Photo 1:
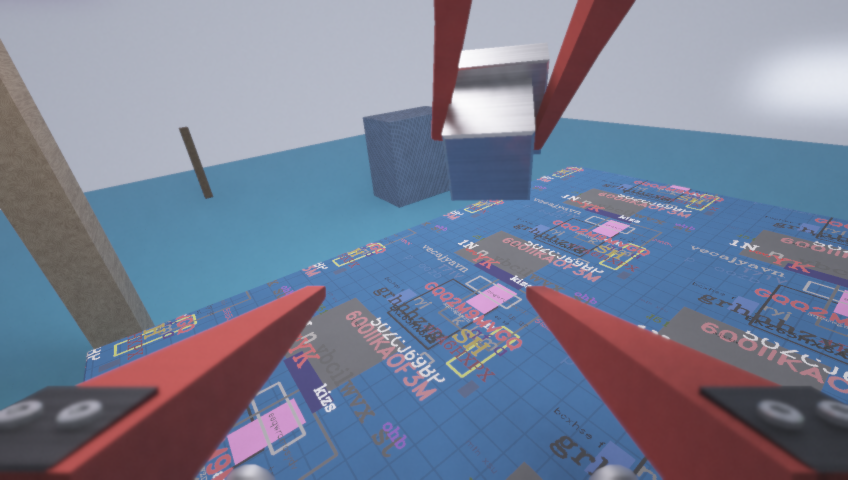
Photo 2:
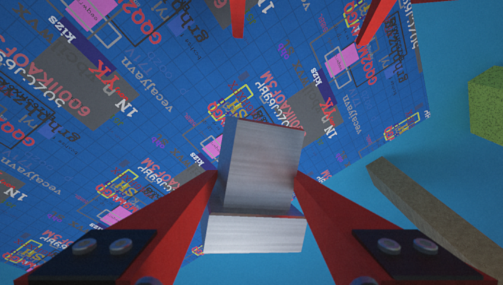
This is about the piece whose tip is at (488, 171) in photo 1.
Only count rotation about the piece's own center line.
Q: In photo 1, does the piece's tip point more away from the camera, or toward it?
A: toward
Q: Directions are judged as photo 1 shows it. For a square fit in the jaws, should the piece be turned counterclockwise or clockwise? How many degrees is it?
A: 16° clockwise
